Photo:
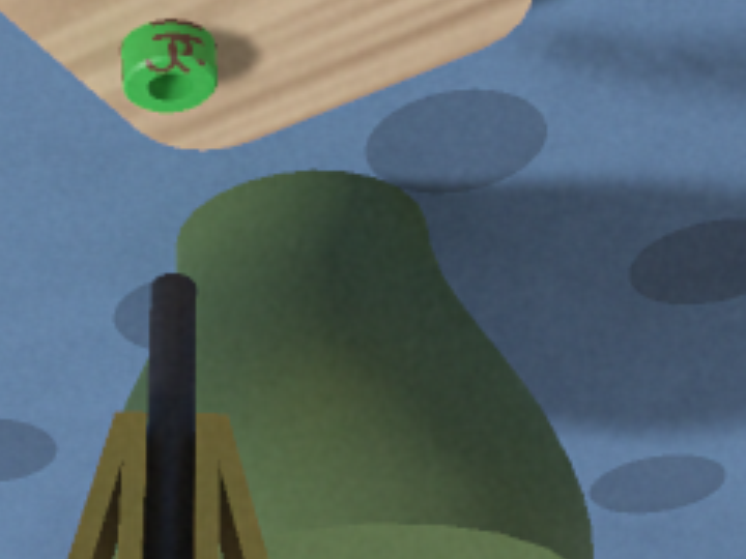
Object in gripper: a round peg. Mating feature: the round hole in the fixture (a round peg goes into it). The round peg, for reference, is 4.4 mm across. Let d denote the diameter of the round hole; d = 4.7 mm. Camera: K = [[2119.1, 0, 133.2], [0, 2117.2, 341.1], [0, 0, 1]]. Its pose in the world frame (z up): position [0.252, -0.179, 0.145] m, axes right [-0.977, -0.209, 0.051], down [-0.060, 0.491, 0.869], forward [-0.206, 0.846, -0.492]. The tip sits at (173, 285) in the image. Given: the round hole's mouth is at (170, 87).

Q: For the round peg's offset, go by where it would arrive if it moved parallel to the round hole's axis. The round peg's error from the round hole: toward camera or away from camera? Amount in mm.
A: Toward camera, 2 mm.

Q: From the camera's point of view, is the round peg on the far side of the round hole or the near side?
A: The near side

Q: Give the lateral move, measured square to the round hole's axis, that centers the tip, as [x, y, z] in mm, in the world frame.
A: [-1.7, 2.1, 0.0]

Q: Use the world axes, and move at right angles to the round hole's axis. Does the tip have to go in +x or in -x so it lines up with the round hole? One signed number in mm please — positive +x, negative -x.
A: -2

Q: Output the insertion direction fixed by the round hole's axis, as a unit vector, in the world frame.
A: [0.00, 0.00, -1.00]

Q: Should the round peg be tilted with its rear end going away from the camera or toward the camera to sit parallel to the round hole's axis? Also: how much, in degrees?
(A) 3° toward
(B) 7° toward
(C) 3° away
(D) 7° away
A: D

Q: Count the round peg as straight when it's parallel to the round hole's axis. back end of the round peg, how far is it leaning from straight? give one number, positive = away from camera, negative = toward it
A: -7°

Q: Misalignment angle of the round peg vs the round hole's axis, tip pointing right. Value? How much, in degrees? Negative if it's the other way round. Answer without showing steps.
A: 4

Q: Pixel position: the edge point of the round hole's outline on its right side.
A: (193, 85)

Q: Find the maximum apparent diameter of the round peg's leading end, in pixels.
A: 46 px

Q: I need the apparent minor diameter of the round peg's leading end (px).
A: 28 px

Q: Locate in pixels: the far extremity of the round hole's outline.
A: (171, 100)

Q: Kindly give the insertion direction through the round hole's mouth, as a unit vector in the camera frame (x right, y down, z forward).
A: [-0.05, -0.87, 0.49]

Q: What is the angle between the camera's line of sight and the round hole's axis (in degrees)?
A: 54°

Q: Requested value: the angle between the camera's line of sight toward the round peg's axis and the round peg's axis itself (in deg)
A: 52°

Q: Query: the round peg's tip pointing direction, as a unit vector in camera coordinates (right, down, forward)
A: [0.03, -0.81, 0.59]

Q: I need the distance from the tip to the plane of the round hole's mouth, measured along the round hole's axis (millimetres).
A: 25 mm

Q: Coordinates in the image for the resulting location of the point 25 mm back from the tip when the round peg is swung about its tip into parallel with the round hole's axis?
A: (190, 524)

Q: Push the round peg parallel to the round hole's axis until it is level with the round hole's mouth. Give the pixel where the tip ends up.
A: (158, 73)
